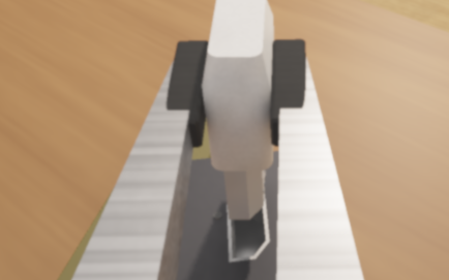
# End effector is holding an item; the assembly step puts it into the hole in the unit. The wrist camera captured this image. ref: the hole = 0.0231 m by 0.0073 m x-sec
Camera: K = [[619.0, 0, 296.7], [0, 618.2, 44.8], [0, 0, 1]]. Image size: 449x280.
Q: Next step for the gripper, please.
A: Tilt the item's rear end 2° away from the viewer, pivoting on its lower end. Roll it 7° anticlockwise, as seen from its rear end. Move the item 0.001 m to the left and 0.003 m toward the viewer. Then guide it straight in.

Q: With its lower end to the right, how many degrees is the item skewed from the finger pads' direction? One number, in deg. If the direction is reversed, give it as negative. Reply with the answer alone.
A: -1

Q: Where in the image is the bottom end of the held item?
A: (249, 177)

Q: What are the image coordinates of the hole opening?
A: (246, 212)

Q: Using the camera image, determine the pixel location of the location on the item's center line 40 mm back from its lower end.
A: (238, 30)

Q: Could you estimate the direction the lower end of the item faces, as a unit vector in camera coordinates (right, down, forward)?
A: [0.00, 0.79, 0.61]

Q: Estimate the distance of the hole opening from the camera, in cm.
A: 14.4 cm

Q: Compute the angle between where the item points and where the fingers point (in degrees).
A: 94°

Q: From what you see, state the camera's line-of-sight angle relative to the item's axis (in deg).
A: 41°

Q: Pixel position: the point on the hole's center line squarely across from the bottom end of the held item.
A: (244, 189)

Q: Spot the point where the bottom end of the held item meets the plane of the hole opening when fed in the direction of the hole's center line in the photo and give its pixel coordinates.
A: (251, 200)

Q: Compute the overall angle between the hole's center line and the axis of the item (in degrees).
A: 2°
